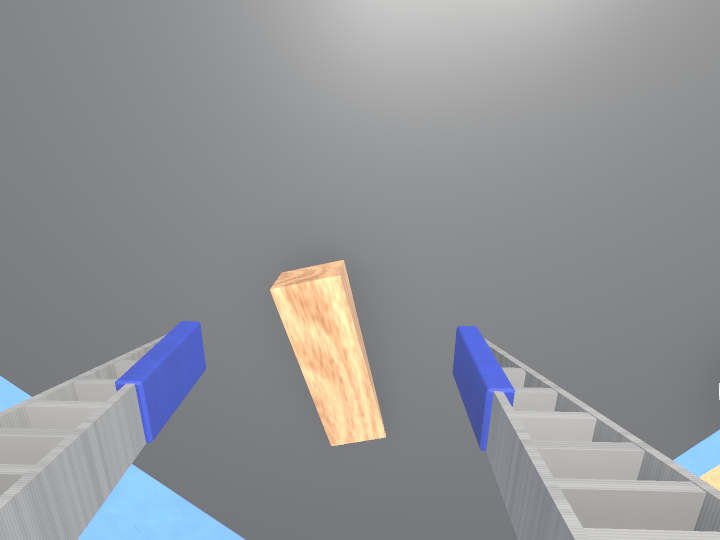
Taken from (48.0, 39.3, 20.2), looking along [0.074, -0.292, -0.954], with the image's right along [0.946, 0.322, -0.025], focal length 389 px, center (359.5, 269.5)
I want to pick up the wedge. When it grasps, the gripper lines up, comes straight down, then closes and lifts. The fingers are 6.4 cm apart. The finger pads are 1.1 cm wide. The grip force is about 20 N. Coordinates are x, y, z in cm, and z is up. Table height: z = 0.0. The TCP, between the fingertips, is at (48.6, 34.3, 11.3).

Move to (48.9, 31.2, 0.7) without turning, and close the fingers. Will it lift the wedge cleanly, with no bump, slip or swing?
Yes

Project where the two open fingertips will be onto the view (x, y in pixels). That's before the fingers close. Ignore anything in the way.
(278, 300) and (396, 302)
